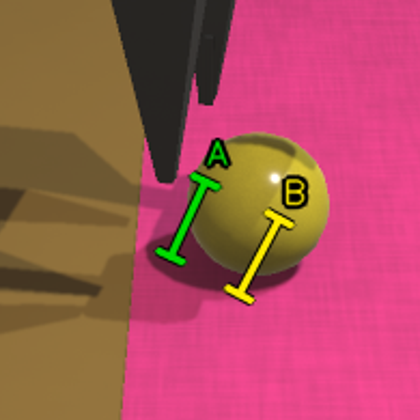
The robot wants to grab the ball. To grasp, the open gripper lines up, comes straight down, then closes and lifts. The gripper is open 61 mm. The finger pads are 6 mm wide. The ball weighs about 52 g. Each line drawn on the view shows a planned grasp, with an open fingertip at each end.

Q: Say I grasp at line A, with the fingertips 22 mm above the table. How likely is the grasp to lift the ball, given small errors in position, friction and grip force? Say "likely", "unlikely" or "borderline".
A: unlikely
